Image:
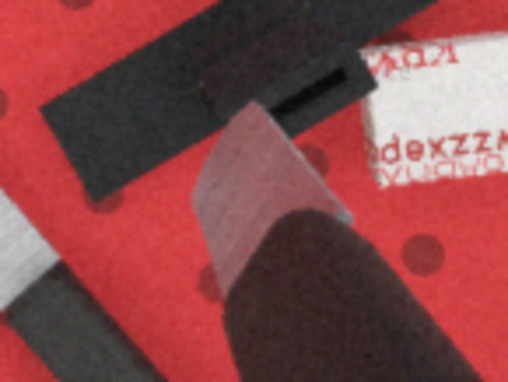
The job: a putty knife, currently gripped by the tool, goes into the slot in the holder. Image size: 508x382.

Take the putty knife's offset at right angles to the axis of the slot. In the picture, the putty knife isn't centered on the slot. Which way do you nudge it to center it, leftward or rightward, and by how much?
Rightward, 15.9 mm
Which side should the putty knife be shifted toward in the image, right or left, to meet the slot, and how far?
Right, 15.9 mm
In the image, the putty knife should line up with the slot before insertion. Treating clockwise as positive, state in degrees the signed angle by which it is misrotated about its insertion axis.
-27°
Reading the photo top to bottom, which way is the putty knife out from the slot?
Toward the bottom
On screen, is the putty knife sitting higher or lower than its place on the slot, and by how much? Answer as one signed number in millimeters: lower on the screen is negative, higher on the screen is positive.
-5.7 mm
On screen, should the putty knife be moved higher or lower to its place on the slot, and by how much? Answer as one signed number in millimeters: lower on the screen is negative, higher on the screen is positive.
+5.7 mm
